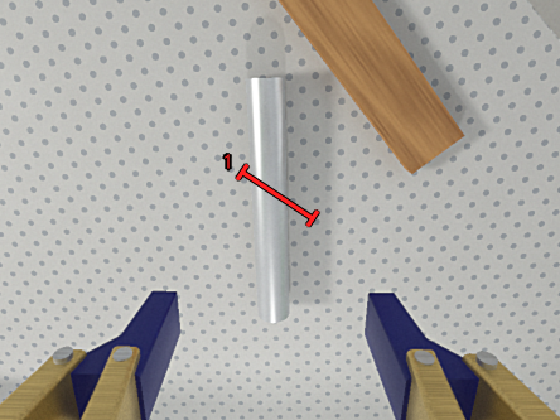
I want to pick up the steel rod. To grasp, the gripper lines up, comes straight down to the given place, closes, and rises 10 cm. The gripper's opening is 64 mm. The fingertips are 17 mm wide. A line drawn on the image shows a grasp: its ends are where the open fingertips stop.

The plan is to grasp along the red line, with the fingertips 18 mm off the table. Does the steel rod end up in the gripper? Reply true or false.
false
